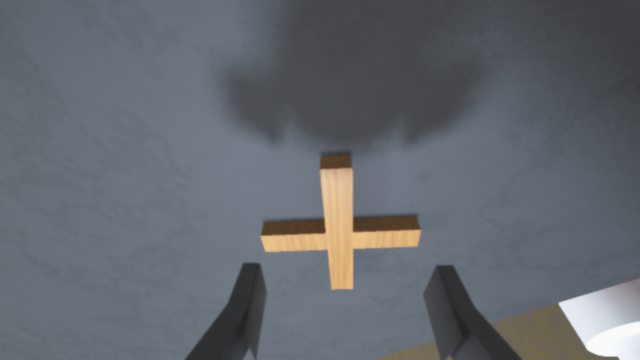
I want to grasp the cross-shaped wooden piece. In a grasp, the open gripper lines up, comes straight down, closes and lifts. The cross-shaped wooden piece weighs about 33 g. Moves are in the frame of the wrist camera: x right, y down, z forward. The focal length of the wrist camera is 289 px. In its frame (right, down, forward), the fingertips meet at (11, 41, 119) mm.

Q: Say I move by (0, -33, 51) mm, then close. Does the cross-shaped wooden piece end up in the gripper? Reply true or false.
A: false
